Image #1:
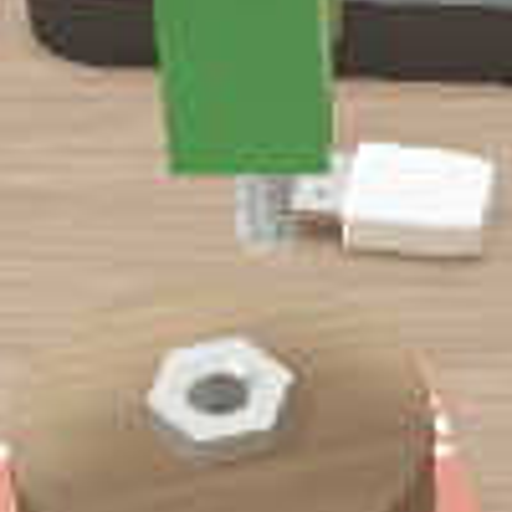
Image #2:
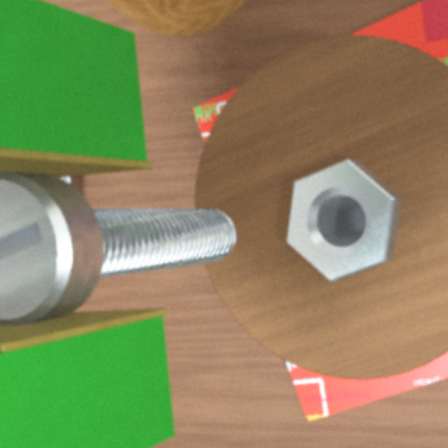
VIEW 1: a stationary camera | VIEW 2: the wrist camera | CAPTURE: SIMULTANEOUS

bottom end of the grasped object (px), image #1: (266, 234)
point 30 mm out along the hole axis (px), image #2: (267, 229)
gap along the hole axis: 0.0303 m

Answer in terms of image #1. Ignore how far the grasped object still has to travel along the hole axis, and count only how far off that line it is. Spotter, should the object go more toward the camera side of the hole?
No

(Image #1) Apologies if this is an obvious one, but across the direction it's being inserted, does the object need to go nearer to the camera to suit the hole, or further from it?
further
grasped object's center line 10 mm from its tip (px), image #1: (263, 183)
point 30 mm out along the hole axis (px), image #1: (206, 237)
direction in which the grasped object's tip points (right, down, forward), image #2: [0.27, -0.12, 0.96]

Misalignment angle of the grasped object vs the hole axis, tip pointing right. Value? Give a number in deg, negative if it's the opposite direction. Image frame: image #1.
0
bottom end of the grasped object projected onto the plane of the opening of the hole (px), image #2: (293, 226)
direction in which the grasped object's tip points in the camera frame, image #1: [0.04, 0.80, 0.60]

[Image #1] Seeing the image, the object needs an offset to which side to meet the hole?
The left

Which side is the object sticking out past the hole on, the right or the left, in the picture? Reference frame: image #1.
right
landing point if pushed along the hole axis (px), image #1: (277, 385)
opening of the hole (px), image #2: (338, 221)
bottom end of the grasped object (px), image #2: (213, 235)
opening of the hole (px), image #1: (218, 387)

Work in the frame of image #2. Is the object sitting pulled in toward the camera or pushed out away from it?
Pushed out away from the camera, 8.7 mm.
